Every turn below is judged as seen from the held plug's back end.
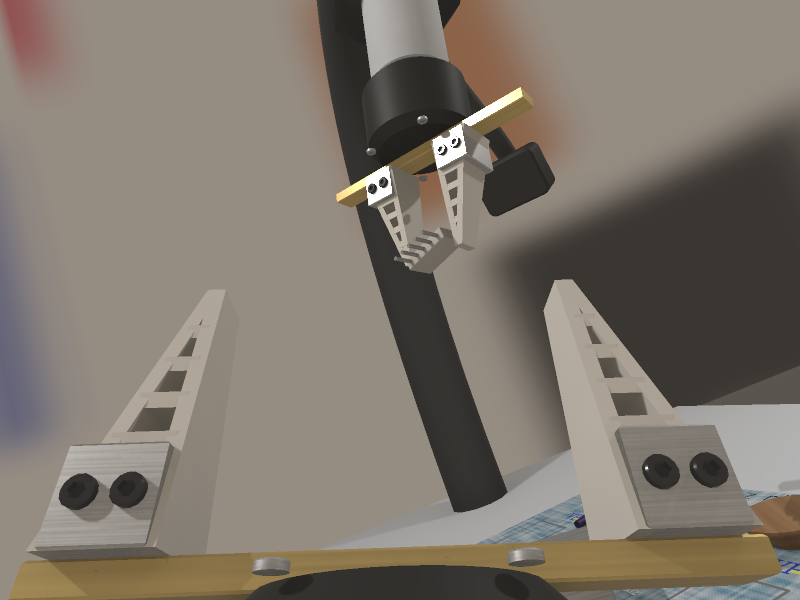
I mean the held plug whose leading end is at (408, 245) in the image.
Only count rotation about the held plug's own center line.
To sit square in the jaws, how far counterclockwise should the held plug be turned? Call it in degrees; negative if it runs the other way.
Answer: 17
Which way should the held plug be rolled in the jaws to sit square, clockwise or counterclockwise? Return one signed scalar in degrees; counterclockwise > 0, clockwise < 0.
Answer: 17
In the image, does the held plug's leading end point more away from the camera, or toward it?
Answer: toward
